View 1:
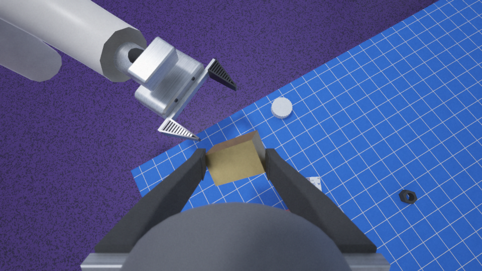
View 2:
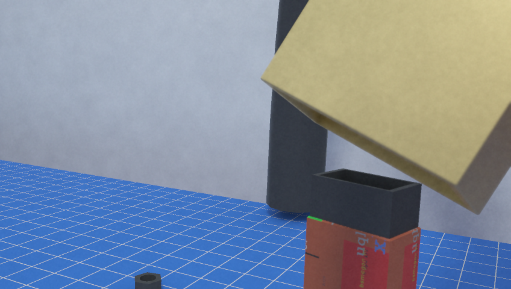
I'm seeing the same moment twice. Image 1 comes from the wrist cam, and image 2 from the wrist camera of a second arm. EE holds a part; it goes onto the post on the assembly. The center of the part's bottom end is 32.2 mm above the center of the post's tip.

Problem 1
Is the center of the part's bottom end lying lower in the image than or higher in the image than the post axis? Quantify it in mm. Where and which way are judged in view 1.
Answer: 86 mm higher
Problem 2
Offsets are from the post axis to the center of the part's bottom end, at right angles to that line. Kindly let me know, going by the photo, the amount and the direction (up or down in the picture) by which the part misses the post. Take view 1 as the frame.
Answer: Up, 86 mm
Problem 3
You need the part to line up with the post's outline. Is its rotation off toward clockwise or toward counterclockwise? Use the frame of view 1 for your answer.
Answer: It's off toward counterclockwise.
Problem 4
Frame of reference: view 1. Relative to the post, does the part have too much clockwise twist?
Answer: No.
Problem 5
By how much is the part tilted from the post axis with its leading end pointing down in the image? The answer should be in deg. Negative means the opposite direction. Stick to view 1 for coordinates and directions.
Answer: -28
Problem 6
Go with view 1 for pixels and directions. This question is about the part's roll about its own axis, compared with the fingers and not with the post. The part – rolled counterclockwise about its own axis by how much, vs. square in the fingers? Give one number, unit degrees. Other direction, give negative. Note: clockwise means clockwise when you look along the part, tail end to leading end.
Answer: 23
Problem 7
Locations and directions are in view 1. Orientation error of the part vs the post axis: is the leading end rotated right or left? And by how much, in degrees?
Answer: 12 deg right
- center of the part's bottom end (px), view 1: [241, 151]
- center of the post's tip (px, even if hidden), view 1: [320, 236]
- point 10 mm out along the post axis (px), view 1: [324, 238]
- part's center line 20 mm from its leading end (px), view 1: [236, 158]
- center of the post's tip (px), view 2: [365, 178]
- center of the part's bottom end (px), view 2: [368, 146]
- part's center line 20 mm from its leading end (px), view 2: [417, 69]
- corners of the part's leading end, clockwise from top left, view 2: [259, 78], [455, 186], [478, 215], [314, 122]
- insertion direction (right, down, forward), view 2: [-0.03, 0.99, 0.15]
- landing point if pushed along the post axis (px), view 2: [359, 285]
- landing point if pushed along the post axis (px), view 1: [241, 155]
